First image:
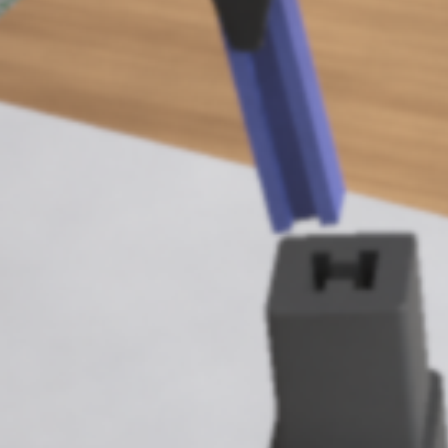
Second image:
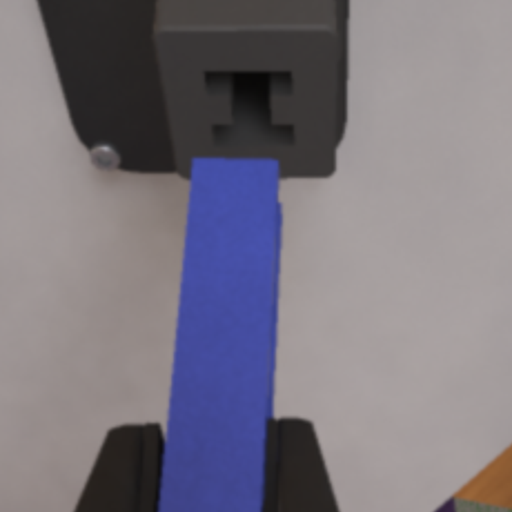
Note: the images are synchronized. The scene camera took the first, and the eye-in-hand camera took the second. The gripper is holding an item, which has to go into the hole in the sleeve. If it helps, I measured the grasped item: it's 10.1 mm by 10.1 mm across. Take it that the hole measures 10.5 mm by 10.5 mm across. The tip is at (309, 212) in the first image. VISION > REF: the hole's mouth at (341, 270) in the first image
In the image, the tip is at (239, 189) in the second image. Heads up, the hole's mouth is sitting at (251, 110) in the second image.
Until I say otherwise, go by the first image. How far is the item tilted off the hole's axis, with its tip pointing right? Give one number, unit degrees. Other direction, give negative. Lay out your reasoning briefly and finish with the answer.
Tip at (309, 212)
20 mm back along its center line: (280, 96)
If it were straight, that would be at (297, 98)
The difference has a component of 17.6 px left
At about 6.75 px/mm, that's 17.6 / 6.75 = 2.6 mm
Its rear end leans asin(2.6 / 20) = 7° that way, so its tip points right
Answer: 7
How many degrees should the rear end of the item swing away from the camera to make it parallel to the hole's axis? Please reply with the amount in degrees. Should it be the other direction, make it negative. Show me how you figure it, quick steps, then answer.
If it were straight, the item would be seen about 58° from end-on
It's seen about 62° from end-on
Its rear end leans 62 - 58 = 4° farther from the camera, so its tip points closer to the camera
Answer: -4
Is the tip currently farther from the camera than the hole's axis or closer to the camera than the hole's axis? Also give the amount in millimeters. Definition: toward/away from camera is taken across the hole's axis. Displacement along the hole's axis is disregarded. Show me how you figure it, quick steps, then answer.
The first image: tip at (309, 212), hole at (341, 270)
The second image: tip at (239, 189), hole at (251, 110)
Let g be the gap along the axis, d the offset away from the first image's camera, and s the offset to the right in the first image
s ≈ -3.9 mm
In the first image it looks 9.2 mm out along the axis: 0.84 g + 0.55 d = 9.2
In the second image it looks -1.3 mm across the axis (right is positive): -0.97 d - 0.24 s = -1.3
Solving: g = 9.4 mm, d = 2.3 mm
Answer: farther, 2.3 mm
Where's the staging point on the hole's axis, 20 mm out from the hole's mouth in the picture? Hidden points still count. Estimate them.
(330, 158)
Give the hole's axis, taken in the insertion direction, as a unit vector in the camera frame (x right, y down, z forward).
[0.04, 0.91, 0.41]
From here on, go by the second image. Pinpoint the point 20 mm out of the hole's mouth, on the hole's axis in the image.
(250, 221)
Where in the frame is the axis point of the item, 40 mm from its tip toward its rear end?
(219, 483)
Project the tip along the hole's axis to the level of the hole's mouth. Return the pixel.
(240, 139)
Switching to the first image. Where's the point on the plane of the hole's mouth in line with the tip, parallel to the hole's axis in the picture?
(315, 265)
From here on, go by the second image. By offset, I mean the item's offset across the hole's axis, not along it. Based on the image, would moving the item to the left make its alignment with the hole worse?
Yes
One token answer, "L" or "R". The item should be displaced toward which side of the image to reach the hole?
R
